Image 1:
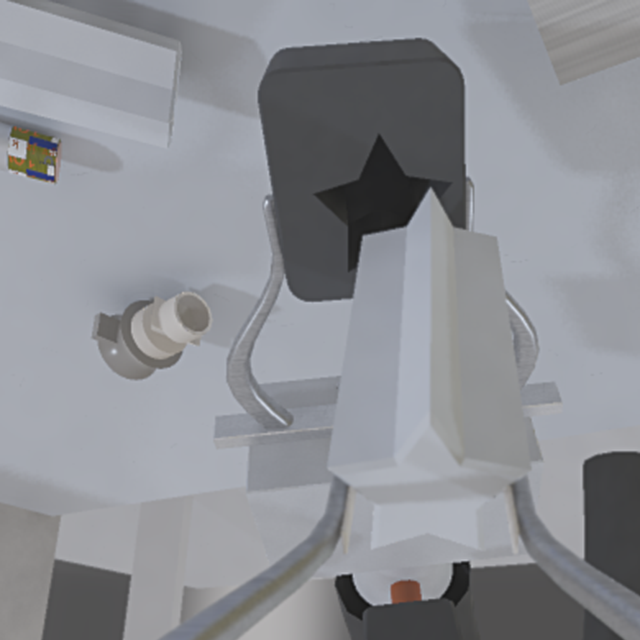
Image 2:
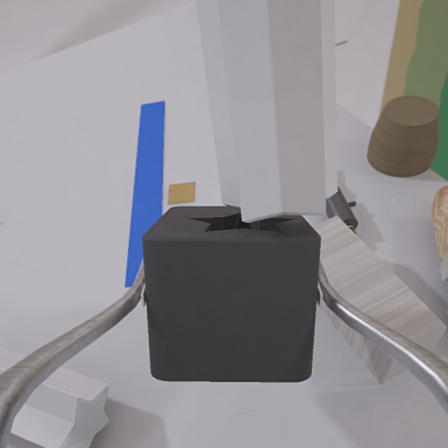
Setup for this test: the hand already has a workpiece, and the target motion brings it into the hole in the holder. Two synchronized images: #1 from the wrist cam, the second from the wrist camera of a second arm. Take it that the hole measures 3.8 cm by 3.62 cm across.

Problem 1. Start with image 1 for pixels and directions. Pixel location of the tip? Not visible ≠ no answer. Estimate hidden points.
(429, 255)

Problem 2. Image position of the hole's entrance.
(384, 211)

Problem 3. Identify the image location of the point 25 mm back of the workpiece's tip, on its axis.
(429, 299)

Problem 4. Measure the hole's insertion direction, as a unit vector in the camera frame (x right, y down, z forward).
[-0.09, -0.59, 0.80]

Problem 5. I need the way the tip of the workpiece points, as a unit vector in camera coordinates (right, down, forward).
[0.02, -0.68, 0.73]

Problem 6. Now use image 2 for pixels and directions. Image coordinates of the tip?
(280, 206)

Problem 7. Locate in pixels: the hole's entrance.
(242, 221)

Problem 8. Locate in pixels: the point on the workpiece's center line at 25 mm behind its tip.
(274, 119)

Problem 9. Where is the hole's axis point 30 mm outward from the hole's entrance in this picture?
(243, 126)

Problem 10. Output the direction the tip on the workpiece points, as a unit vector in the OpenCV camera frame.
[0.12, 0.91, 0.40]

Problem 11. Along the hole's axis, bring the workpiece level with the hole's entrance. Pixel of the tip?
(279, 228)

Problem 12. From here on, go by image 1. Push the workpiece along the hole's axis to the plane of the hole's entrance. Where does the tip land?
(426, 246)

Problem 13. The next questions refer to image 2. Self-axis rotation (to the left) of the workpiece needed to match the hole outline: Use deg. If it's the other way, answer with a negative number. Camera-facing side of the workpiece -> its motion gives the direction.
-3

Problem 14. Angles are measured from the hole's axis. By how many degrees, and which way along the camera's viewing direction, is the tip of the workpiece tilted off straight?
7° away from the camera

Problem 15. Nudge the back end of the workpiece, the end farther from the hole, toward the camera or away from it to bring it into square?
Away from it

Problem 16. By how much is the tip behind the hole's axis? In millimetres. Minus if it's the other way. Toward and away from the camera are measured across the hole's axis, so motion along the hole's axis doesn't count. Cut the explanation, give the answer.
-10.0

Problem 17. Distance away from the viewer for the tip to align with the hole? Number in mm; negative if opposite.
10.0

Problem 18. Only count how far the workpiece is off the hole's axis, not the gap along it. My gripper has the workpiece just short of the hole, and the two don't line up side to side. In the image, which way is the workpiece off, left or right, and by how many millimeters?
Right, 11.9 mm

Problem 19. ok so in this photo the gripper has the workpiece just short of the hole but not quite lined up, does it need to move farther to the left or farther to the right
farther to the left

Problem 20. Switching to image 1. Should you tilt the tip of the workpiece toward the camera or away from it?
away

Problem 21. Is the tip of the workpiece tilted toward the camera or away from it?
toward
